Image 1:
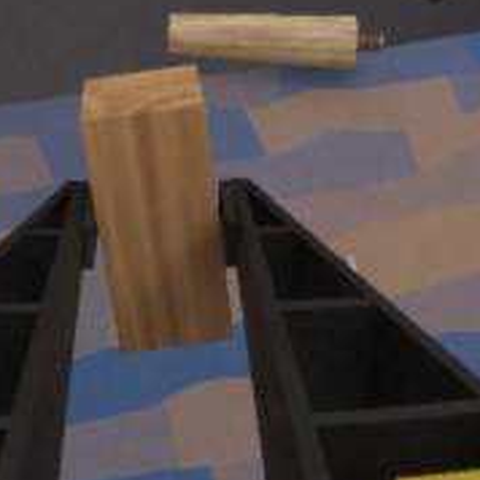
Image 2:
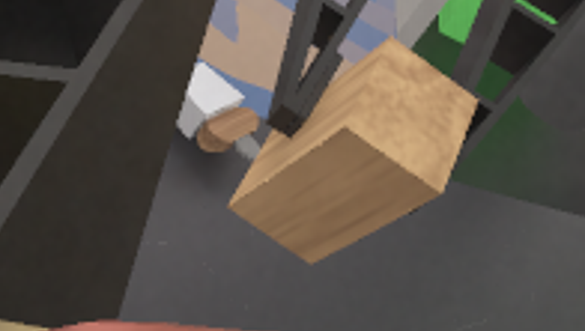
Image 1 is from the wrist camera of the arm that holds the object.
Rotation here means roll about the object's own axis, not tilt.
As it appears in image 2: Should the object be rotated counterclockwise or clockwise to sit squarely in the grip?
Counterclockwise
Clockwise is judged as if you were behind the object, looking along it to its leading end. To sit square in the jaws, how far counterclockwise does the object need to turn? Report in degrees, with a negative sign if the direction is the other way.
-7.3
